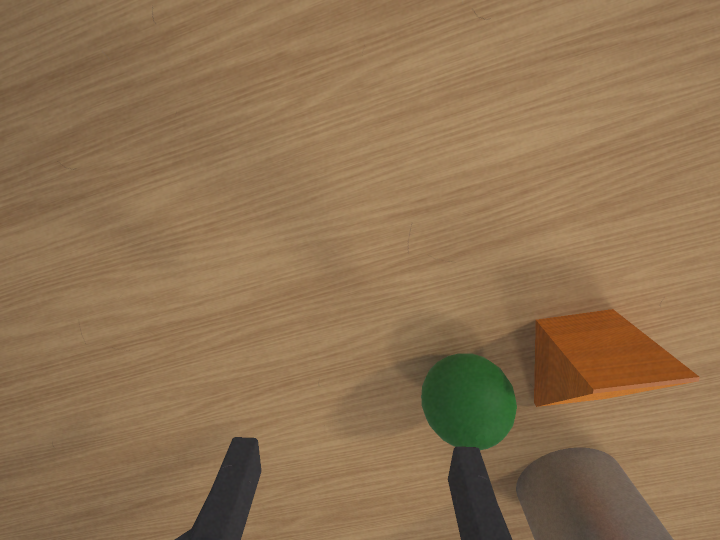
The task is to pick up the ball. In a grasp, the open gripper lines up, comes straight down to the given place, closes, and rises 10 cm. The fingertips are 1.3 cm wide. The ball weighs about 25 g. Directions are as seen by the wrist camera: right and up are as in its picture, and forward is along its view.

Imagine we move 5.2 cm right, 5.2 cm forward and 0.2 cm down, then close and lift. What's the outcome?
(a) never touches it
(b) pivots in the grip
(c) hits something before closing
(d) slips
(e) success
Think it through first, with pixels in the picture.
Open fingertips: (401, 400) and (532, 406)
Their height above the table: 2.3 cm
Way in: clear.
The fingers overlap it by 2.0 cm from their tips.
Width at the pads: 4.2 cm
Once gripped, the pads press on it about 10° from head-on.
Weight: about 25 g
Center of mass: (467, 399), 0.1 cm horizontally from the middle of where it's gripped
The pads can hold that.
Answer: e

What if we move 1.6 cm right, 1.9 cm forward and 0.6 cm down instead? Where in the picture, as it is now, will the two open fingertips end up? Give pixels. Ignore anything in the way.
(317, 445) and (480, 452)

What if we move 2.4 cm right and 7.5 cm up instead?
(332, 224) and (522, 231)
